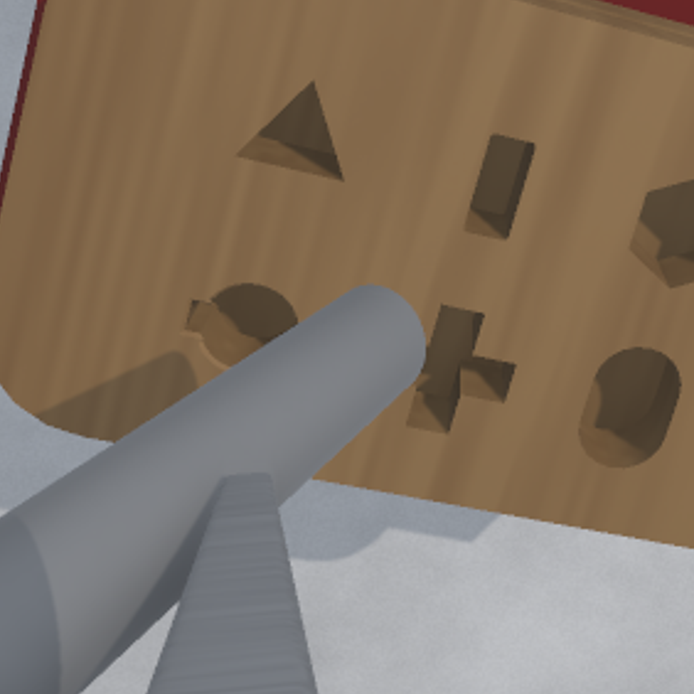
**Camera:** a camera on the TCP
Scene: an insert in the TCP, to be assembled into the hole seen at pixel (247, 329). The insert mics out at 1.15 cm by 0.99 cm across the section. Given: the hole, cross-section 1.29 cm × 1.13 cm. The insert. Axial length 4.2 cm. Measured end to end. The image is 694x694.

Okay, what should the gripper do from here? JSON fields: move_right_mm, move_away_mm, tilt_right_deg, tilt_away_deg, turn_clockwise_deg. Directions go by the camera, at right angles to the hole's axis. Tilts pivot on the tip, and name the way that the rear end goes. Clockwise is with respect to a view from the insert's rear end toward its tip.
{"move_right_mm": -12.9, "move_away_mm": 19.9, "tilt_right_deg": 27, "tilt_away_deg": -1, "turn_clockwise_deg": 17}
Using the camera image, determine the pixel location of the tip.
[376, 339]
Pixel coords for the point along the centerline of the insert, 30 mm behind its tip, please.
[109, 548]
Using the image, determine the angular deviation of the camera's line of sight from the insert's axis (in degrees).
38 degrees
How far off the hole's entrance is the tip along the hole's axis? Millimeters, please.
28 mm
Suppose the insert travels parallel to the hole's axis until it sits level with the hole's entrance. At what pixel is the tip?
[398, 208]
